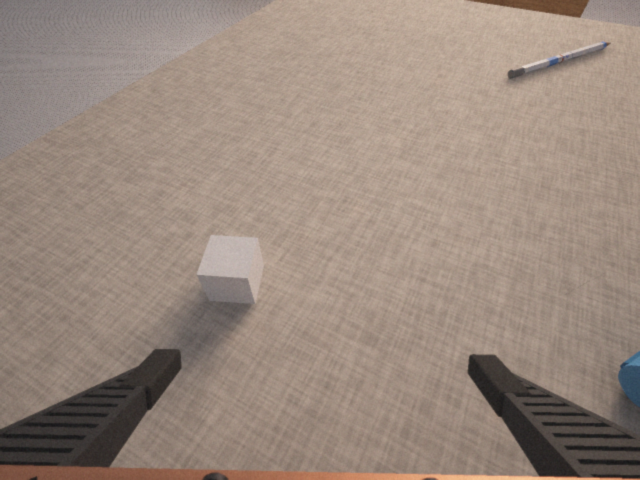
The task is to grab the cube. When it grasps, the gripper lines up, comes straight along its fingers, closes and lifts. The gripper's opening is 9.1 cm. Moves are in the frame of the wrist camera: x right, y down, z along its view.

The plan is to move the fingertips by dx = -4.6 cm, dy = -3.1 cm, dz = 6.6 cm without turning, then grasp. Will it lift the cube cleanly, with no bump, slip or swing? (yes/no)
yes
